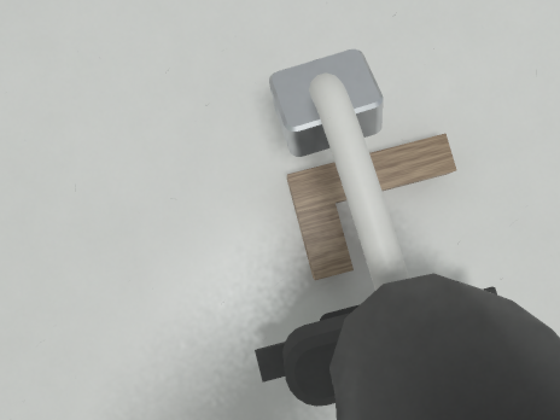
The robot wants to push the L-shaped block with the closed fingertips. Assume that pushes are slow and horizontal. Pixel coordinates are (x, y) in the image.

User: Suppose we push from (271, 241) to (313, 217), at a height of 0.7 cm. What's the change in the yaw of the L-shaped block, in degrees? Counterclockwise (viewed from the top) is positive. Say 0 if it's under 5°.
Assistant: 0

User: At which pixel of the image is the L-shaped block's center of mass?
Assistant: (356, 194)
